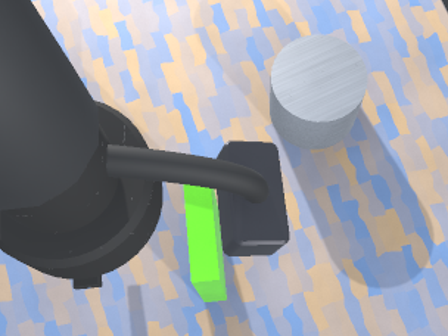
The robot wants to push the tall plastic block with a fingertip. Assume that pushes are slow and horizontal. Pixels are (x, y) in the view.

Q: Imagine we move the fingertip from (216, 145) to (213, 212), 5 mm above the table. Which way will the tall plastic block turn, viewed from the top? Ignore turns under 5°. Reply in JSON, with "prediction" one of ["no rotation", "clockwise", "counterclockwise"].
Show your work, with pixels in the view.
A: In the view, it goes mostly down.
The center of mass is at (206, 240). Projected to the push's height, it's at (210, 252).
The push's line passes through the center of mass.
Pushing down, through the center of mass, slides it with almost no turn.
Answer: {"prediction": "no rotation"}
